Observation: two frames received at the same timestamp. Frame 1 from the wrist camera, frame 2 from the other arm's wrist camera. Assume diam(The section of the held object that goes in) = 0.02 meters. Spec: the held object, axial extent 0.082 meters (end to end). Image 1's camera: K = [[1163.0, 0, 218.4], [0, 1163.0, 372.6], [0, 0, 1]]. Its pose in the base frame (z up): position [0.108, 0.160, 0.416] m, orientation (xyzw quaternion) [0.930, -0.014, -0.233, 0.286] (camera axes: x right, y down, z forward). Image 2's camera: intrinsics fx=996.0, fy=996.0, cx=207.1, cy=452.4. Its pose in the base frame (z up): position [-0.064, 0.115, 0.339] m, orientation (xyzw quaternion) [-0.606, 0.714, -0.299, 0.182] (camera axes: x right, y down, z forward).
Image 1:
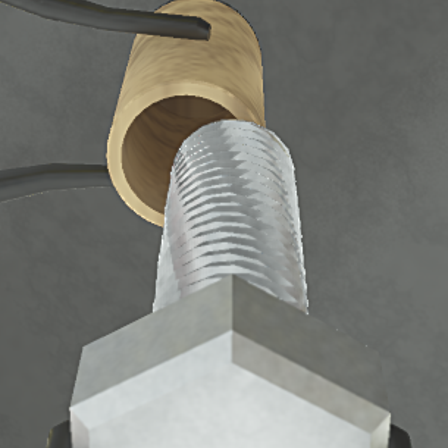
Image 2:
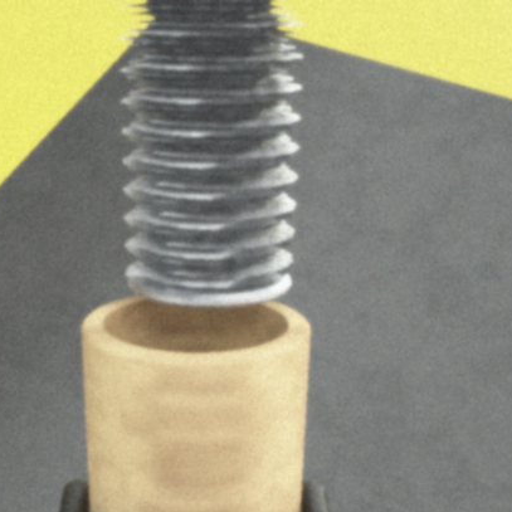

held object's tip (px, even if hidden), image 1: [232, 175]
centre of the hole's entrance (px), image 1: [186, 158]
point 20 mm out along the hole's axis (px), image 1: [181, 210]
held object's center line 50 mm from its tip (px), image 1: [230, 333]
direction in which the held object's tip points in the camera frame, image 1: [0.01, -0.53, 0.85]
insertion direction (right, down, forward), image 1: [0.01, -0.53, 0.85]
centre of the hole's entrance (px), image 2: [196, 322]
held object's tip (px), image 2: [209, 286]
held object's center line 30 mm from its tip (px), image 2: [212, 10]
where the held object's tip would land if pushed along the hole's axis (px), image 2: [209, 302]
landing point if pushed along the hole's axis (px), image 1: [232, 170]
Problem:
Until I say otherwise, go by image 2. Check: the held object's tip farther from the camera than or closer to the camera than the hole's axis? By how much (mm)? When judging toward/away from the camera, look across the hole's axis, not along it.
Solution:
farther, 7.5 mm
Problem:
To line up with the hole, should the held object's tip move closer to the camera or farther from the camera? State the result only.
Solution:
closer
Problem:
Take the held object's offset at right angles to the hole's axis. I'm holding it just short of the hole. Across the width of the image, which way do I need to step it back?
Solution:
To the left.
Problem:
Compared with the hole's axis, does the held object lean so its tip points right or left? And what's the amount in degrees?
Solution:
0 deg
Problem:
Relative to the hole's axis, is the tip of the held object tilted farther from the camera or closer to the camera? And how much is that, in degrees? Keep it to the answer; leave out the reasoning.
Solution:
0 deg
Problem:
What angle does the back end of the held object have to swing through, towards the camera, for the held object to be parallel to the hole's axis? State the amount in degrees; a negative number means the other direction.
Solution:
0
